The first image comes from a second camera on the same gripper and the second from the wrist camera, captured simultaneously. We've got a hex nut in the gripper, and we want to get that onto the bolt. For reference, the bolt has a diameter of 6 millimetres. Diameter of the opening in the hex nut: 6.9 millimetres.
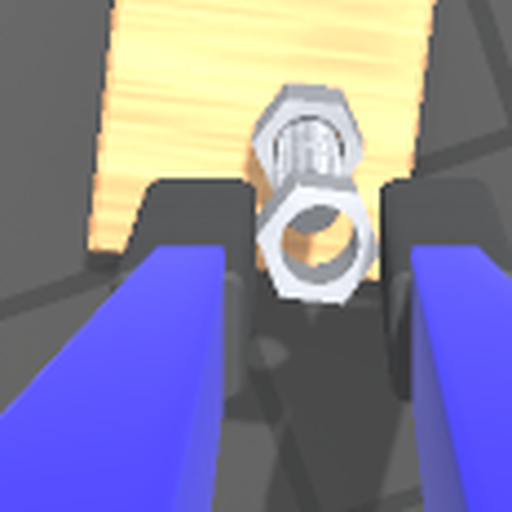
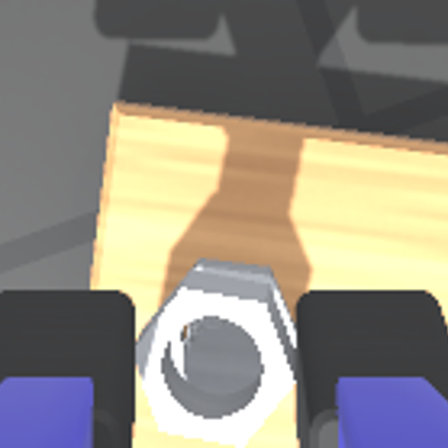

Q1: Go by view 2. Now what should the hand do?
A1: Swing the hex nut's tail end 5 degrees to the right and 7 degrees toward the top of the picture, pivoting on its leading end. Shift the hex nut 1.6 mm toward the bottom of the picture. Then slide it straight on.
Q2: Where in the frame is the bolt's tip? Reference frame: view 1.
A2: (310,204)
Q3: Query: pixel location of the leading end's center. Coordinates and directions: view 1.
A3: (314,225)
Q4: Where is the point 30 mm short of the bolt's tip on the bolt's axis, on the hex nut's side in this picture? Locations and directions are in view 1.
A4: (315,386)
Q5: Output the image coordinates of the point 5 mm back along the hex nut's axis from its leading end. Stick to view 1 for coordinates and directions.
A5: (319,244)
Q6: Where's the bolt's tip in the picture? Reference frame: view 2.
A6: (224,366)
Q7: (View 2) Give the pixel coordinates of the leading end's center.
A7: (219,344)
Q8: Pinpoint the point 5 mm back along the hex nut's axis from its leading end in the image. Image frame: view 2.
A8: (212,367)
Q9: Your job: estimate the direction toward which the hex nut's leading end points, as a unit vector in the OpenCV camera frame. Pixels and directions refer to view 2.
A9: [0.10, 0.01, 1.00]
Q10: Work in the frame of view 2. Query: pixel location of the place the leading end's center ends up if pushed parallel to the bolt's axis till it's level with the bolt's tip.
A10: (220,342)
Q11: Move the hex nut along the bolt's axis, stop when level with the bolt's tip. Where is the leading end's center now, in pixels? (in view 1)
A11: (313,221)
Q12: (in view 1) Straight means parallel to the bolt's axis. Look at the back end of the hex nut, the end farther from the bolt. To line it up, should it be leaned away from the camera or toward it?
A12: Away
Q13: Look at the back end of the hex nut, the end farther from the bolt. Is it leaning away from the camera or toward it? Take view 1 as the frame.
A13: Toward it
